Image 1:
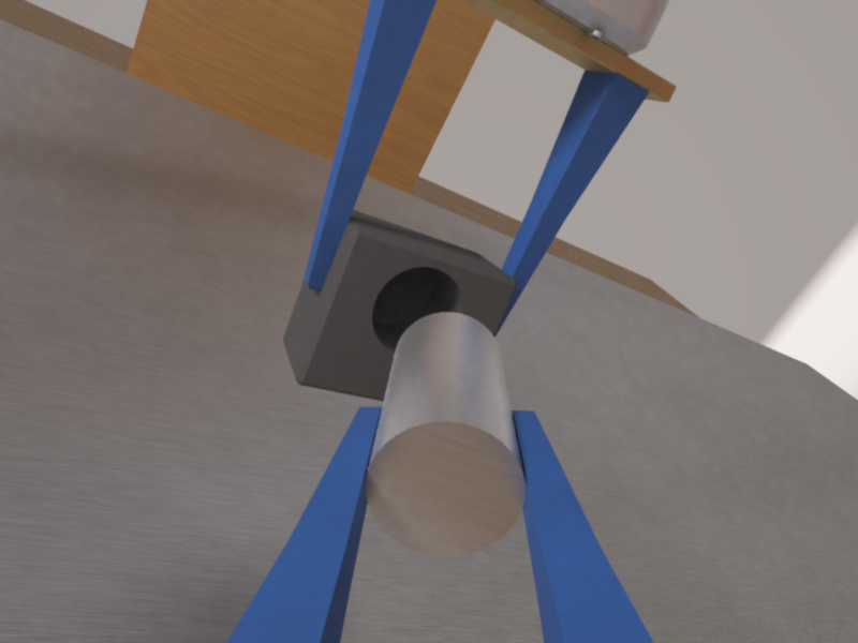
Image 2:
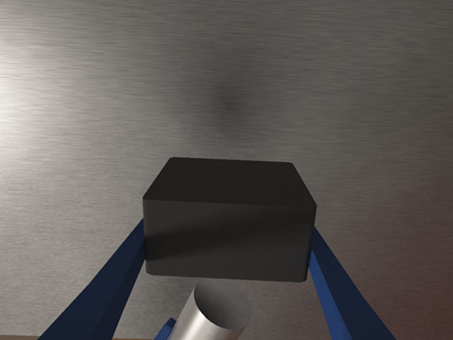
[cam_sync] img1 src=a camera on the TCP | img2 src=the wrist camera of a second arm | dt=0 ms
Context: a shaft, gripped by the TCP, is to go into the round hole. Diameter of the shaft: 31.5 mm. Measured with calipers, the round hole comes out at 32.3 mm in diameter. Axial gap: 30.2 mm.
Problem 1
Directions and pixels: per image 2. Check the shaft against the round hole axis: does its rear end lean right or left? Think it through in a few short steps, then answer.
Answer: Tip at (223, 301)
20 mm back along its center line: (207, 327)
If it were straight, that would be at (221, 332)
The difference has a component of 14.3 px left
At about 1.92 px/mm, that's 14.3 / 1.92 = 7.4 mm
Its rear end leans asin(7.4 / 20) = 22° that way, so its tip points right
So: Left

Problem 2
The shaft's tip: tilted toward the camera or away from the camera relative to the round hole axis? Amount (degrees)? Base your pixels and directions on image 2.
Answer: 5 deg toward

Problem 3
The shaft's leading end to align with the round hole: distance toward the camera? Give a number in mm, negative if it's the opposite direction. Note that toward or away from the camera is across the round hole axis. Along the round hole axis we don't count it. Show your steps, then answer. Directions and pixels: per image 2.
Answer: Image 2: tip at (223, 301), round hole at (225, 252)
Image 1: tip at (447, 362), round hole at (418, 312)
Let g be the gap along the axis, d the offset away from image 2's camera, and s the offset to the right in image 2
s ≈ 0.1 mm
In image 2 it looks 23.3 mm out along the axis: 0.84 g - 0.54 d = 23.3
In image 1 it looks -3.3 mm across the axis (right is positive): -0.87 d + 0.49 s = -3.3
Solving: g = 30.2 mm, d = 3.8 mm
So: 3.8
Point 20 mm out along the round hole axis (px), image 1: (439, 336)
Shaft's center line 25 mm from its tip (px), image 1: (446, 401)
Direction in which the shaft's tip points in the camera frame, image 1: [0.04, -0.34, 0.94]
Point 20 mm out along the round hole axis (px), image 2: (223, 289)
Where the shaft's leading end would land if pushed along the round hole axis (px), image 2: (225, 248)
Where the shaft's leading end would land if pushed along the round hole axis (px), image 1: (414, 322)

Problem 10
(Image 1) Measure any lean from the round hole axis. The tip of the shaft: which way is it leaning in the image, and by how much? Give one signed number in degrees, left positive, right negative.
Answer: -22°

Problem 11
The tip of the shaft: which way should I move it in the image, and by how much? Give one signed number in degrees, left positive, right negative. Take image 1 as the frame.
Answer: 22°

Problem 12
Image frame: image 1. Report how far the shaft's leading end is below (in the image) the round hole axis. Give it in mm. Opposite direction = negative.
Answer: 3.5

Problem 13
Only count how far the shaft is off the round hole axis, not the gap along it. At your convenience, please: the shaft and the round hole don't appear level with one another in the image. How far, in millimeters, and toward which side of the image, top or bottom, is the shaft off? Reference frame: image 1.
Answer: Toward the bottom, 3.5 mm
